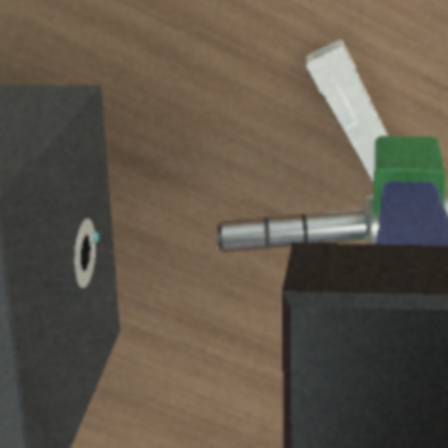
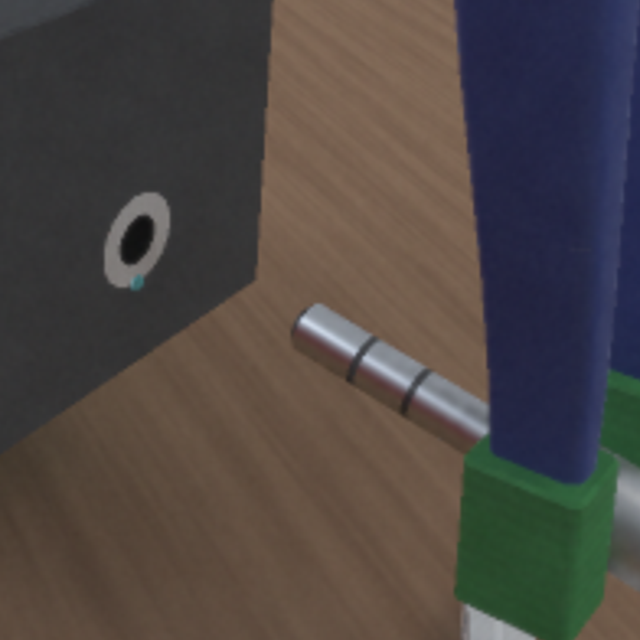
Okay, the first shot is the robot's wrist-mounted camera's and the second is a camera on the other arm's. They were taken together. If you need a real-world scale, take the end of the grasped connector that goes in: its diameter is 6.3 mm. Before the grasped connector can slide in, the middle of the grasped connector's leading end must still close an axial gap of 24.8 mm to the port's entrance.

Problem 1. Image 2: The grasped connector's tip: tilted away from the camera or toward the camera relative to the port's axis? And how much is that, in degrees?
Toward, 6°

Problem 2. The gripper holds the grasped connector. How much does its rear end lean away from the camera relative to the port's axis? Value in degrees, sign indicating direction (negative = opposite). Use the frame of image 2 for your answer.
6

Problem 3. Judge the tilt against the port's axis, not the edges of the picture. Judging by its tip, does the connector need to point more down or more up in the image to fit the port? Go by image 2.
down

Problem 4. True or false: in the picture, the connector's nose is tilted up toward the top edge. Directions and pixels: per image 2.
True

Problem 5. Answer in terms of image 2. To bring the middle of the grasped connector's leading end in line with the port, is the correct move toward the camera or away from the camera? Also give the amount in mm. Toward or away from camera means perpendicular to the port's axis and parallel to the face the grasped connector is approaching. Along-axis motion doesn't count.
Toward, 3 mm
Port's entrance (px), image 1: (85, 252)
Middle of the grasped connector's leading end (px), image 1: (217, 237)
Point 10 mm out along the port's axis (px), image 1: (138, 252)
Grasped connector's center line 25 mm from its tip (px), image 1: (342, 226)
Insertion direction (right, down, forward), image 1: [-1.00, 0.00, -0.06]
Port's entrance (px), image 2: (137, 239)
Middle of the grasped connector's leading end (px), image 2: (301, 322)
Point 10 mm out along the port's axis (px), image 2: (198, 266)
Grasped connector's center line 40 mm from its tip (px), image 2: (593, 501)
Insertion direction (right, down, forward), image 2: [-0.81, -0.29, 0.51]
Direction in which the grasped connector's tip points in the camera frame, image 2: [-0.80, -0.43, 0.43]
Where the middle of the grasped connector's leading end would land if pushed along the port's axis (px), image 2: (145, 252)
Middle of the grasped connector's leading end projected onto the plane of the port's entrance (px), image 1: (88, 238)

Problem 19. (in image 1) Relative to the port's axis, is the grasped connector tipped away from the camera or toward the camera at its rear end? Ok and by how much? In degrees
Away, 8°

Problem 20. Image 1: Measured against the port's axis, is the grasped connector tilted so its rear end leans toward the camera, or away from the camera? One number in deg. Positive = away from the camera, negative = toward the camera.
8

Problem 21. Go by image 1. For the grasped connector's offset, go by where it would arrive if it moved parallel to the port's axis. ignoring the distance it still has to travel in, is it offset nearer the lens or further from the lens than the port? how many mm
further from the lens, 2 mm

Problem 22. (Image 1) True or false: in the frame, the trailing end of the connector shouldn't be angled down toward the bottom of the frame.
False
